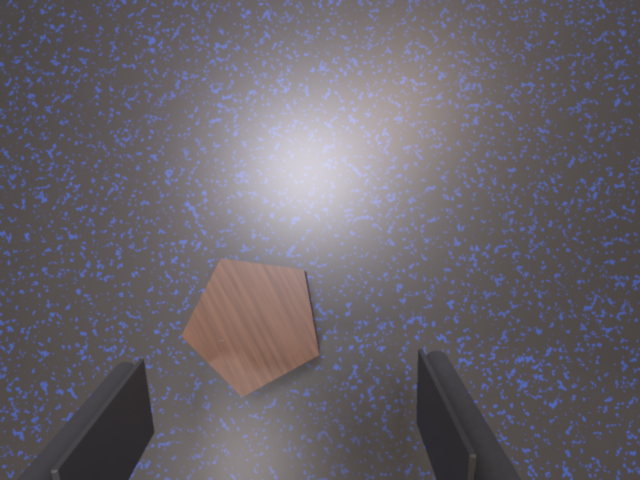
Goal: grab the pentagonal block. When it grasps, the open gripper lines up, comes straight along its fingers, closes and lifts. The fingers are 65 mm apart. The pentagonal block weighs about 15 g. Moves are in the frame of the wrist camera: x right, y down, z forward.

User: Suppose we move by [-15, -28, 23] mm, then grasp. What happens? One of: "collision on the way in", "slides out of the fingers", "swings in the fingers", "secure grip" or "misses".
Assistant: misses

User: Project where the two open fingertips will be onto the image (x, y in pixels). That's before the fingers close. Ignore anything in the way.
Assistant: [132, 273] and [350, 265]

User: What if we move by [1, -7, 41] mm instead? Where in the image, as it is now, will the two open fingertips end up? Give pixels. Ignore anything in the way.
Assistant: [200, 330] and [391, 323]

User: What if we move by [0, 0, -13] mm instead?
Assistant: [126, 419] and [432, 408]

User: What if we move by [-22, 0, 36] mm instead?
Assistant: [128, 355] and [326, 348]
